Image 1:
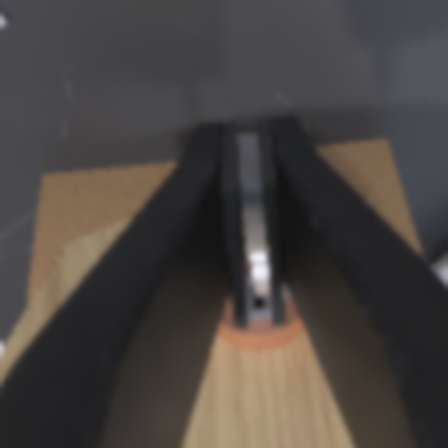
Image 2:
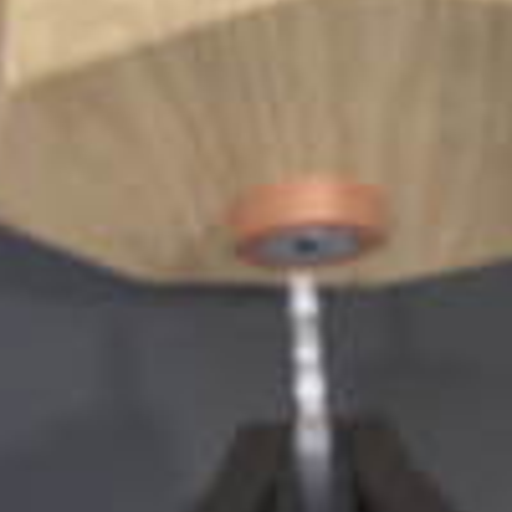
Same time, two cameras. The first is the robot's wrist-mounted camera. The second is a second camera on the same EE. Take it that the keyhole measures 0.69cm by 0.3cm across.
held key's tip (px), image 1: [262, 290]
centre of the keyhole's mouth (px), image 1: [258, 297]
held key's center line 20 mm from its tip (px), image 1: [256, 226]
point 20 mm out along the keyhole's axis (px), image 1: [252, 234]
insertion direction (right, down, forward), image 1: [0.05, 0.80, 0.59]
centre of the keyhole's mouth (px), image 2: [307, 246]
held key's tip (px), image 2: [302, 276]
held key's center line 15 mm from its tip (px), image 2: [310, 389]
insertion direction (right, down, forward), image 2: [-0.08, -0.97, 0.25]
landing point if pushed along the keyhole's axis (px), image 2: [299, 242]
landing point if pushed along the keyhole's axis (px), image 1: [263, 304]

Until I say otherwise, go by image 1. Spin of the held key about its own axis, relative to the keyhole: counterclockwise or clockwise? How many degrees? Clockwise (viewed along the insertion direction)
Hard to tell from this view: probably between 10° clockwise and 26° counterclockwise. I'd look again from closer, or from another side.

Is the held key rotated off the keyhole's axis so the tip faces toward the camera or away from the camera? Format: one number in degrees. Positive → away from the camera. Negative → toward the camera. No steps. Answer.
+1

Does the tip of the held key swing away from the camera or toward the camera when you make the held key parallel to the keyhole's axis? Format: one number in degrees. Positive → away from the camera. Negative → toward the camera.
-1

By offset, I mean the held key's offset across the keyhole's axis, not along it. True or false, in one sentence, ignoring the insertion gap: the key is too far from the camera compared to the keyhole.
False, it is not too far from the camera.

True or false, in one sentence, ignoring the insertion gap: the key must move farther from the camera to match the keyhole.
True, it must move farther from the camera.
